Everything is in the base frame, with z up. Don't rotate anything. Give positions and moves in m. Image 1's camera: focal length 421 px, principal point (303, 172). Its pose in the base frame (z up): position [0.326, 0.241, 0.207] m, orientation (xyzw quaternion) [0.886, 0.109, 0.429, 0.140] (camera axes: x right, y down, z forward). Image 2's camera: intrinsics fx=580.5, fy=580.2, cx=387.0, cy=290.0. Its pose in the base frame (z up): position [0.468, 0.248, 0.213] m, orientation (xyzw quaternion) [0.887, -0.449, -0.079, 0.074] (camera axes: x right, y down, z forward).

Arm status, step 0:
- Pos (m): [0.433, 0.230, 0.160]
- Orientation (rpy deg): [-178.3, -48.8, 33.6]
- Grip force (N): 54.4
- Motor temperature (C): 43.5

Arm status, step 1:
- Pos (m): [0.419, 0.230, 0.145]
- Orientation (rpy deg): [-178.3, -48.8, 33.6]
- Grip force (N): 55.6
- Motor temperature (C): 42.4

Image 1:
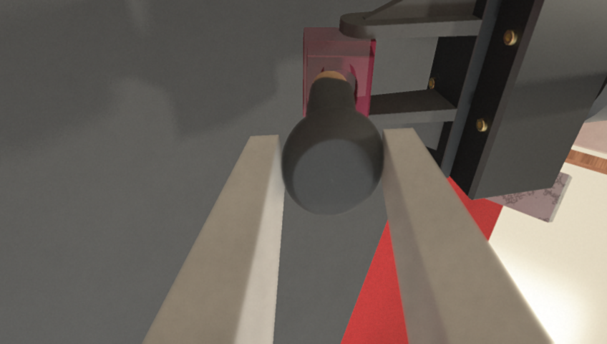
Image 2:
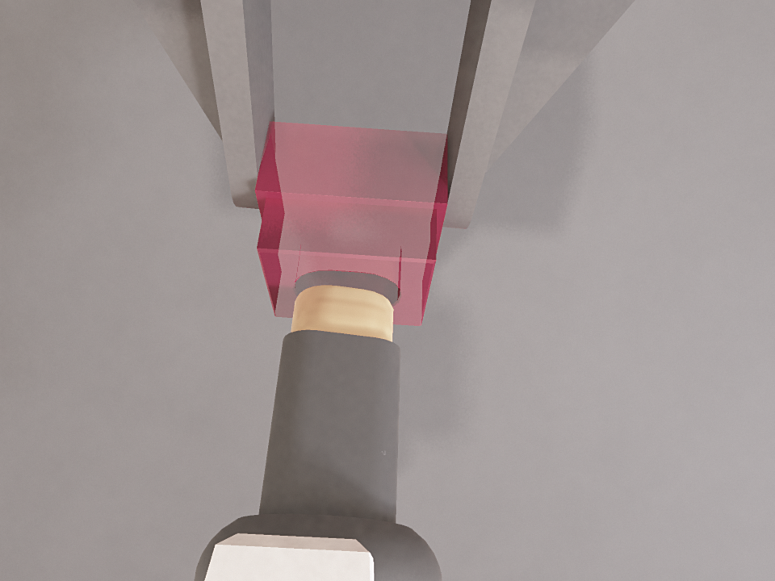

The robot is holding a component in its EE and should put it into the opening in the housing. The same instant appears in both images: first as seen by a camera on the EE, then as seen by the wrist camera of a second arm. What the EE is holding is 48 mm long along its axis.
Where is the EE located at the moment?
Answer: [0.419, 0.230, 0.145]

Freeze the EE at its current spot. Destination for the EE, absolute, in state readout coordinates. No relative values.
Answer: [0.419, 0.230, 0.145]

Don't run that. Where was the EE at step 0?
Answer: [0.433, 0.230, 0.160]
